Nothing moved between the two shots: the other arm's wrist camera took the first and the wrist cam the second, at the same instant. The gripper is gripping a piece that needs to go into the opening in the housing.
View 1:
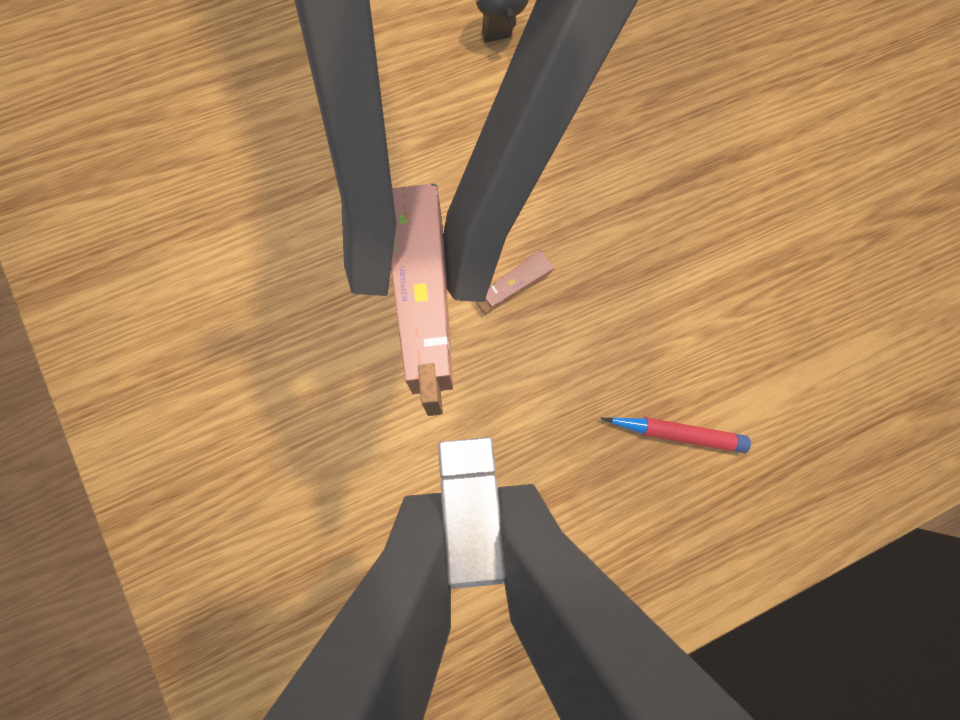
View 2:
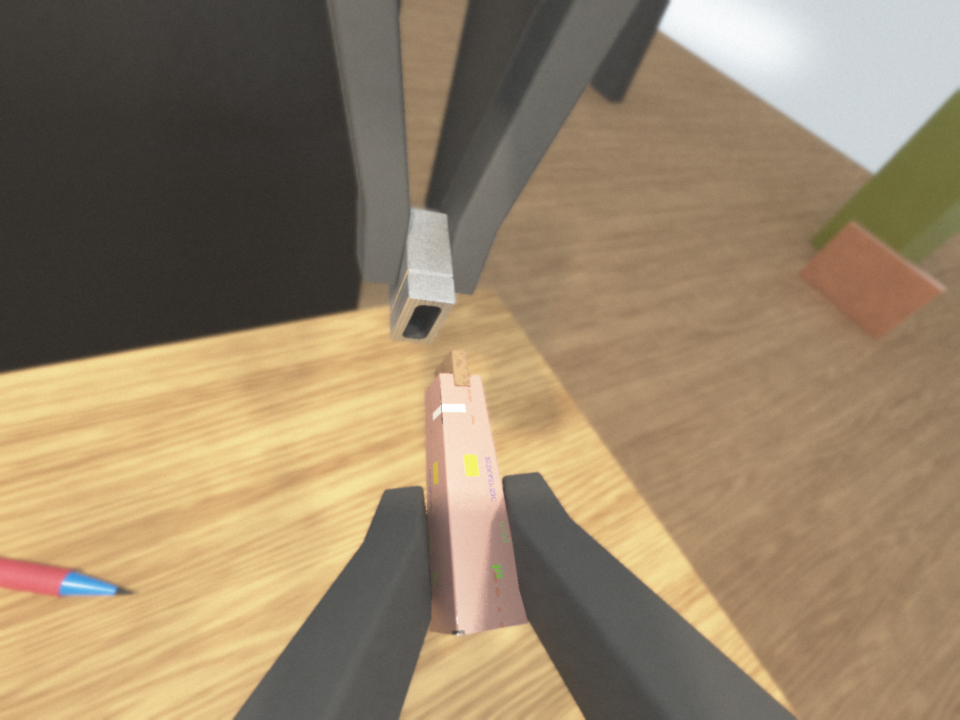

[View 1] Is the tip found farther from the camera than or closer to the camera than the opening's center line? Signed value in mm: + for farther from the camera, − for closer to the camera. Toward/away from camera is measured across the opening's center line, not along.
1.2
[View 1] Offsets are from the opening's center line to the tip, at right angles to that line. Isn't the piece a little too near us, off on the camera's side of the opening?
No
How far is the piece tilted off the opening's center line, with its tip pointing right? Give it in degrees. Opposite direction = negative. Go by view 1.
2
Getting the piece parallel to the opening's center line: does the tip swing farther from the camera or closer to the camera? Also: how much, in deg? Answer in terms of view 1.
Farther, 1 deg
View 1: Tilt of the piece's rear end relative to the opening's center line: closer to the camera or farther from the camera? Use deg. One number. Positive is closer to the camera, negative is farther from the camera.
-1
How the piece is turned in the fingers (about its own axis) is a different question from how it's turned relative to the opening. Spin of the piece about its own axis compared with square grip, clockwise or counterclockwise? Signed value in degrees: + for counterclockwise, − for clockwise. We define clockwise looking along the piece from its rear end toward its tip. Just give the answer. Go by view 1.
-22
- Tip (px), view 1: [432, 409]
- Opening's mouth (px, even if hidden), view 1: [465, 446]
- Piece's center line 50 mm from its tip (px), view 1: [415, 225]
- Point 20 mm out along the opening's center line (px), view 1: [458, 360]
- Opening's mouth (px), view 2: [421, 323]
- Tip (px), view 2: [449, 361]
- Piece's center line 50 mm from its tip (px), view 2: [473, 593]
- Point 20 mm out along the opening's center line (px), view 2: [425, 400]
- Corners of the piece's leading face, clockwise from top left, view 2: [451, 349], [466, 350], [447, 372], [434, 371]
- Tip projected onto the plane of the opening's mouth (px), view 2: [446, 327]
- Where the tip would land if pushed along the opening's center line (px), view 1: [435, 449]
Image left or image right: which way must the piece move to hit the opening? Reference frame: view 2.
Image left
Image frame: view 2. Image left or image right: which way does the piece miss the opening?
Image right
